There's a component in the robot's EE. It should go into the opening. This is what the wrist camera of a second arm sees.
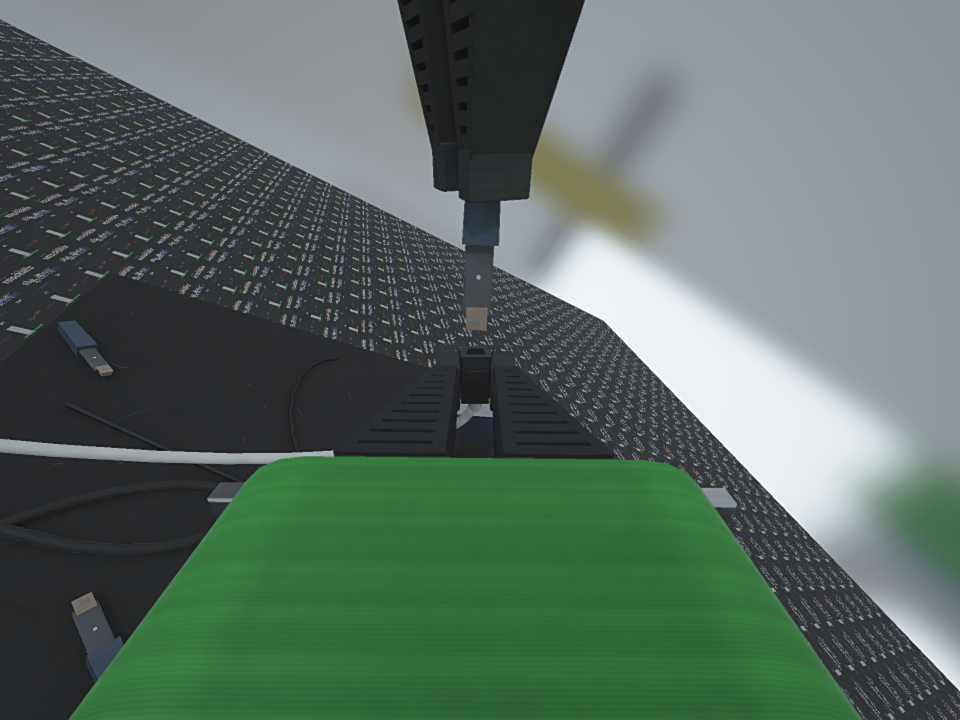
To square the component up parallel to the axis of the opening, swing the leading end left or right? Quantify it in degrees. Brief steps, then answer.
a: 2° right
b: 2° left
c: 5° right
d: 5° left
Leading end at (475, 328)
30 mm back along its center line: (479, 247)
If it were straight, that would be at (476, 250)
The difference has a component of 2.8 px right
At about 2.88 px/mm, that's 2.8 / 2.88 = 1.0 mm
Its rear end leans asin(1.0 / 30) = 2° that way, so its leading end points left
=> a
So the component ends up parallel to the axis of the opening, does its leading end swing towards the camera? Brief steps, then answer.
Leading end at (475, 328)
30 mm back along its center line: (479, 247)
If it were straight, that would be at (476, 250)
The difference has a component of 3.8 px away from the camera
At about 0.84 px/mm, that's 3.8 / 0.84 = 4.5 mm
Its rear end leans asin(4.5 / 30) = 9° that way, so its leading end points towards the camera
=> no
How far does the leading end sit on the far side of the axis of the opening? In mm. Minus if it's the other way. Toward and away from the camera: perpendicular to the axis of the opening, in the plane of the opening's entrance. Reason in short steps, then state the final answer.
Leading end at (475, 328), opening at (475, 351)
Gap along the axis ≈ 10.6 mm
Pushed straight in, it lands at (475, 351)
Its miss has a component of 0.1 px towards the camera
Scale that way ≈ 1.31 px/mm
Offset = 0.1 / 1.31 = 0.1 mm
=> -0.1
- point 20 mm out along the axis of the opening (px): (476, 305)
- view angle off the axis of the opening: 58°
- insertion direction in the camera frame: [-0.02, 0.84, 0.54]
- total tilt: 9°
